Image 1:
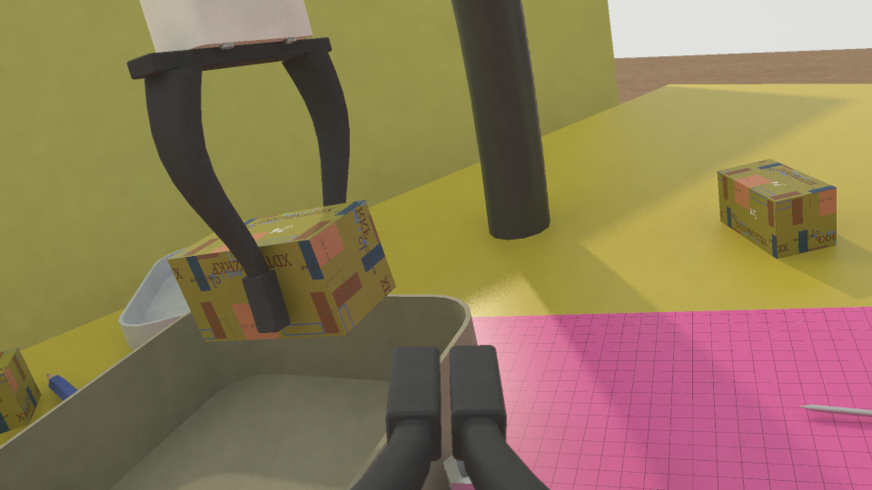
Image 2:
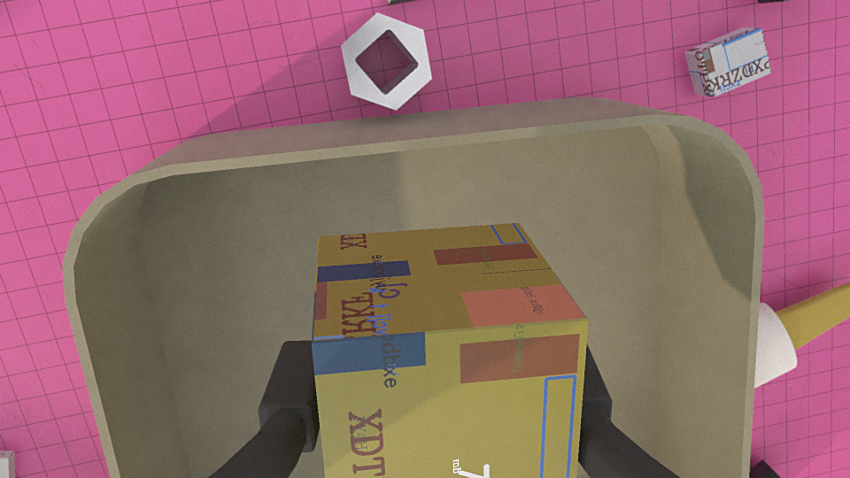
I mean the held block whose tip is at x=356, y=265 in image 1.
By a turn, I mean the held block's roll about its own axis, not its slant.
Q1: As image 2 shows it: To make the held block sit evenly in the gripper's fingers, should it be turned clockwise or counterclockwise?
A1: Clockwise
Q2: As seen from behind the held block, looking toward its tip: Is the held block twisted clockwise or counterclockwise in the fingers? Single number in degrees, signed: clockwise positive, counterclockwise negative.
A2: 7
